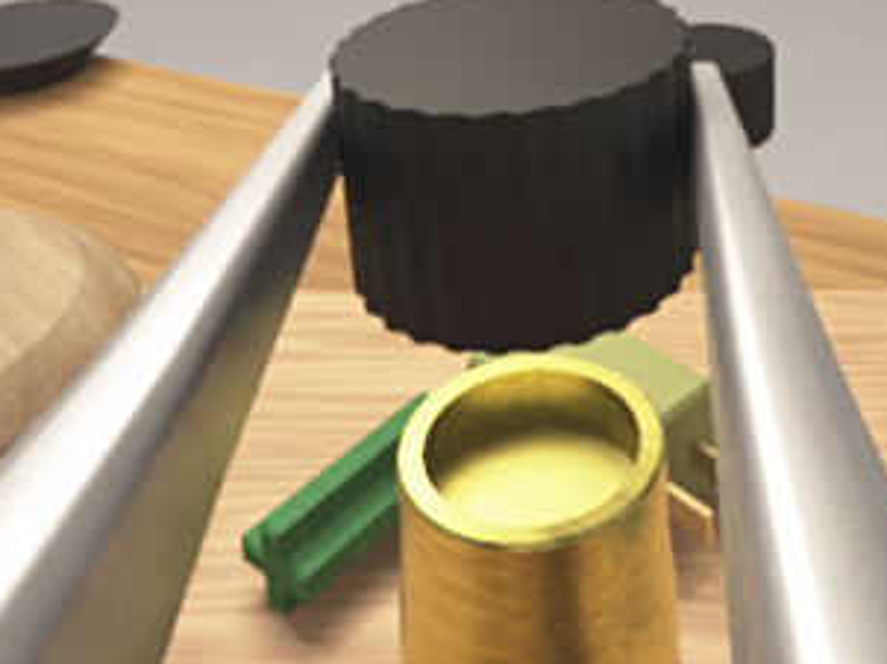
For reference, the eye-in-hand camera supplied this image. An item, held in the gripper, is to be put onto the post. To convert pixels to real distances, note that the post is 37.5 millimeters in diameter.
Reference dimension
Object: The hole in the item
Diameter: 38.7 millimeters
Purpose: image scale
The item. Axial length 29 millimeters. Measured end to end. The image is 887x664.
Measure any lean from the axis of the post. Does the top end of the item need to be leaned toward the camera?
Yes

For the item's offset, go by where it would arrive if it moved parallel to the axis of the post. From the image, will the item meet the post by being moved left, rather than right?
Yes

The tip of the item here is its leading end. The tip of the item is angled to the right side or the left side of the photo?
It is angled to the right side.

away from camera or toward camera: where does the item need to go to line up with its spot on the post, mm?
away from camera, 4.5 mm
